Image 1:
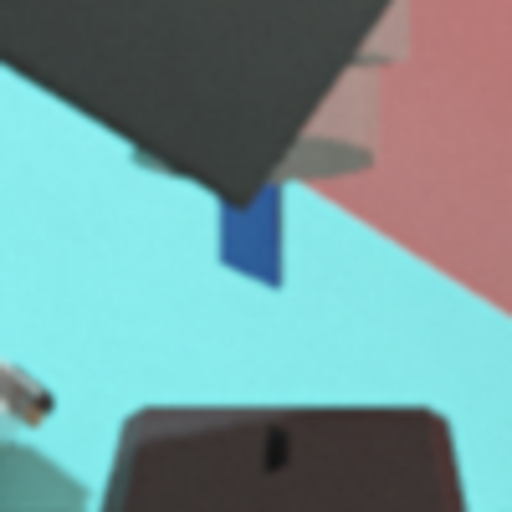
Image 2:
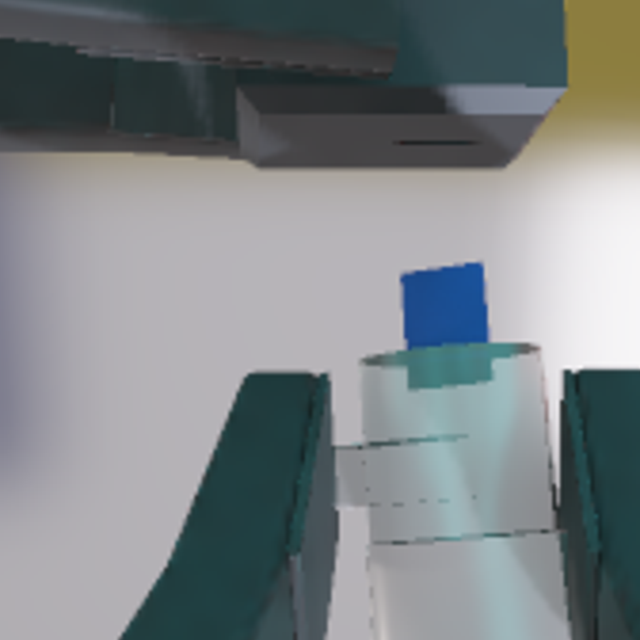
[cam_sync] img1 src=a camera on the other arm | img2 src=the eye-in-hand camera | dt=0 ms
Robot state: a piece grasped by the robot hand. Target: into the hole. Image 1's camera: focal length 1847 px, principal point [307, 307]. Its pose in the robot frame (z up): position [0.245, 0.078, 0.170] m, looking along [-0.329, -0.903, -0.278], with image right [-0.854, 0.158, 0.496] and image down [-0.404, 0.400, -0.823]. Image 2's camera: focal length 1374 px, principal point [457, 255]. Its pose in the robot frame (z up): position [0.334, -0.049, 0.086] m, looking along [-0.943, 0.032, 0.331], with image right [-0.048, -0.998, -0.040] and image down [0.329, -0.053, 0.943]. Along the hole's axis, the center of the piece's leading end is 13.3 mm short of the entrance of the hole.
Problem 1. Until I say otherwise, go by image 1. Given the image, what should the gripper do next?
Swing the piece's tail end 2° closer to the camera, pivoting on its tip. Twist it 31° clockwise, as seen from its tail end. Move the piece 1.5 mm right. Then slide it straight in.
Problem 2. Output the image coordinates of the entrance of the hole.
[276, 448]
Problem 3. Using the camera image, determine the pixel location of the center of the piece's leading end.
[255, 276]
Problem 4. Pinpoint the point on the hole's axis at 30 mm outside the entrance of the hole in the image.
[274, 46]
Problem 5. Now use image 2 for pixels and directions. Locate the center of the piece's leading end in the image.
[443, 268]
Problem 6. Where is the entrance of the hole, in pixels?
[436, 142]
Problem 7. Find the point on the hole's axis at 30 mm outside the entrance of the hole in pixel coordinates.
[446, 437]
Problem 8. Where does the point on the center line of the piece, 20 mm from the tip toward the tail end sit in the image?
[459, 470]
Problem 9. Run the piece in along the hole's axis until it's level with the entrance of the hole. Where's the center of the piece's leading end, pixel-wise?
[439, 139]
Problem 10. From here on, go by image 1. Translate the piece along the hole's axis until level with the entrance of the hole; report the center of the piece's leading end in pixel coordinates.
[256, 447]
